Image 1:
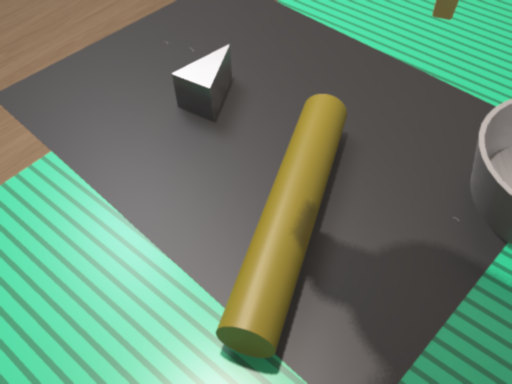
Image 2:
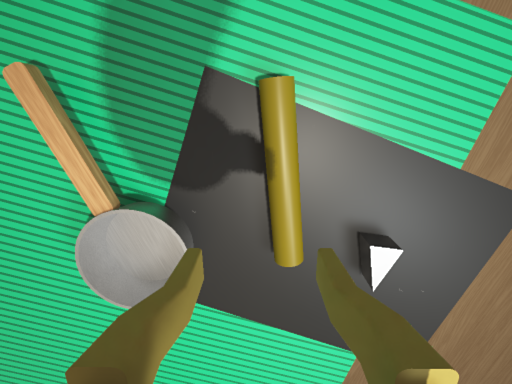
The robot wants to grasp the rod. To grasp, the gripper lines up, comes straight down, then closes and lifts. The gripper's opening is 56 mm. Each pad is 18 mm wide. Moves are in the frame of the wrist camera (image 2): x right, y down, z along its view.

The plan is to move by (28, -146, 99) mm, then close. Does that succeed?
No

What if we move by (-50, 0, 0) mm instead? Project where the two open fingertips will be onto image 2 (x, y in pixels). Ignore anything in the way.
(101, 264) and (214, 264)

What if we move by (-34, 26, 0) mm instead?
(134, 317) and (247, 318)

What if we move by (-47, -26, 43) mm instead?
(144, 207) and (229, 207)

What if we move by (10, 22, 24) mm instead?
(227, 291) and (323, 291)
